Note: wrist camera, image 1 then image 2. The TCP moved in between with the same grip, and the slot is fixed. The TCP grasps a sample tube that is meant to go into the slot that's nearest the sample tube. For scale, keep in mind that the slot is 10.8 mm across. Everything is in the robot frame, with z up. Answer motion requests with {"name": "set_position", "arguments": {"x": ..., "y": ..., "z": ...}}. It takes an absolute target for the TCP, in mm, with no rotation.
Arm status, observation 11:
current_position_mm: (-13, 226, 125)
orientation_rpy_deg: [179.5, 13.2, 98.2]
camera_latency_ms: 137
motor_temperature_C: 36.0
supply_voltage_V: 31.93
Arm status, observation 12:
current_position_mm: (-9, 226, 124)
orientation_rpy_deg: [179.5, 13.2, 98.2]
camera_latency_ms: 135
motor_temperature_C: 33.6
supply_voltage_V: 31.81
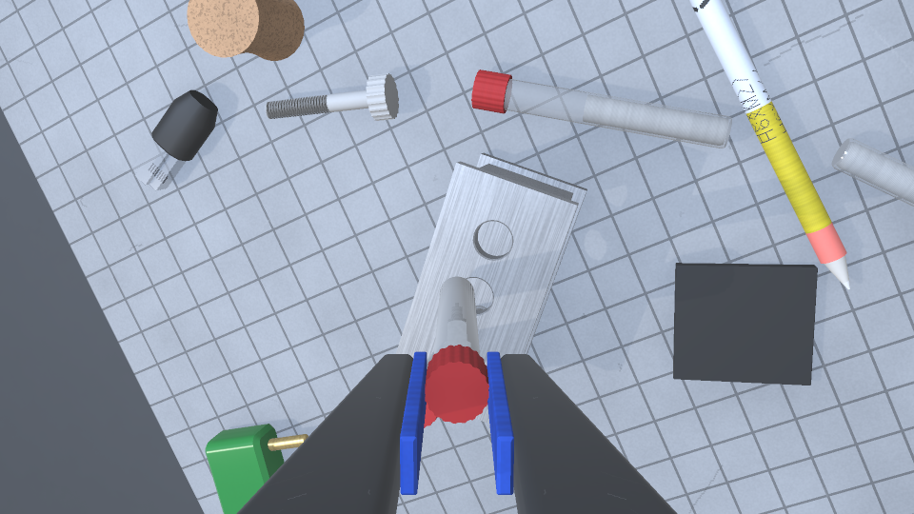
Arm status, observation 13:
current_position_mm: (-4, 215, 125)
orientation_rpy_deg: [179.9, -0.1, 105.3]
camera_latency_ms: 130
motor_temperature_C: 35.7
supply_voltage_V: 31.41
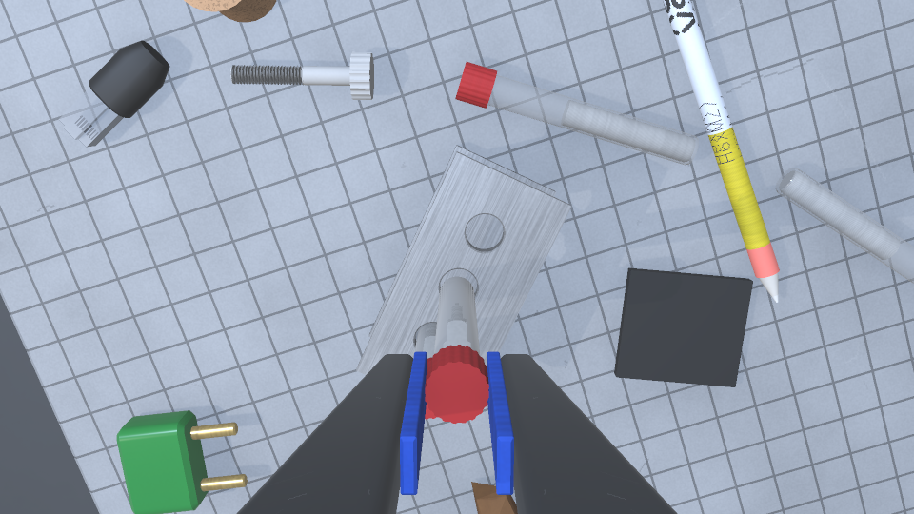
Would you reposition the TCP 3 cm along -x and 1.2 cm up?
{"name": "set_position", "arguments": {"x": -34, "y": 215, "z": 137}}

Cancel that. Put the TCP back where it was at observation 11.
{"name": "set_position", "arguments": {"x": -13, "y": 226, "z": 125}}
